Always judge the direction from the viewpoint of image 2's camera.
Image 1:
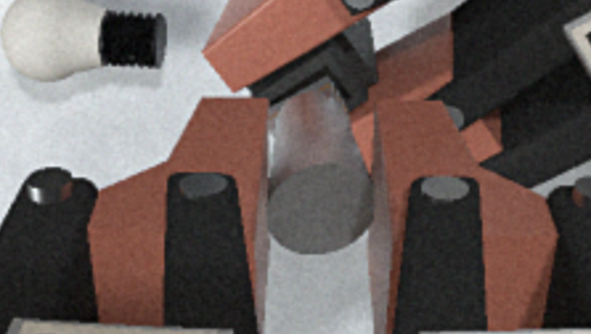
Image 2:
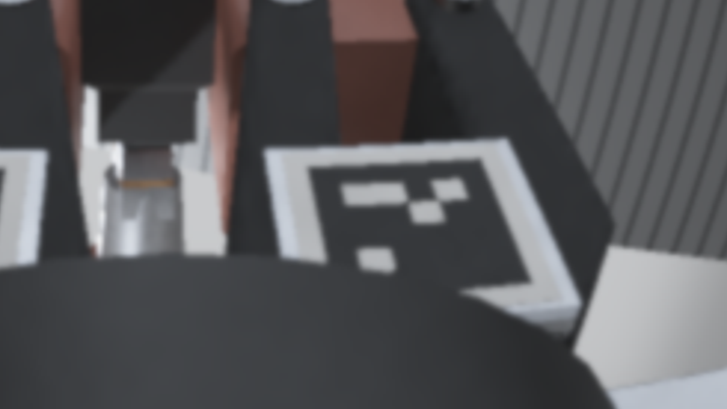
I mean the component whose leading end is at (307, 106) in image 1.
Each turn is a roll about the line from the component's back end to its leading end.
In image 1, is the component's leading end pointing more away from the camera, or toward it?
away
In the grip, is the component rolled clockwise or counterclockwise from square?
clockwise
